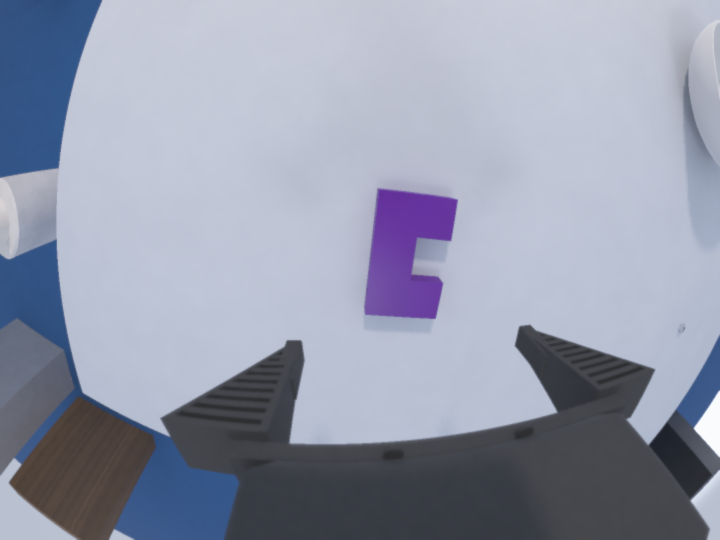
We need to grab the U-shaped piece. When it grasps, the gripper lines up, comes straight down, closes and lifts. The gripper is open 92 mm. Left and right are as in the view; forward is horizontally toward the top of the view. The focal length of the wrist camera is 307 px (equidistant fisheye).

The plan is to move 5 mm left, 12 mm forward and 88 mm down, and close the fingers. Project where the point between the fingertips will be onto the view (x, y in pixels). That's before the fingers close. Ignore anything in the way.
[384, 255]

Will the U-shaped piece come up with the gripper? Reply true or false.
true

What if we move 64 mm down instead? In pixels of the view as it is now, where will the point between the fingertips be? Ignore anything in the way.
[395, 286]

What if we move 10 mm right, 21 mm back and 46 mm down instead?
[415, 332]

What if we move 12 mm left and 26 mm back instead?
[384, 393]

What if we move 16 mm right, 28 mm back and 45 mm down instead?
[425, 343]
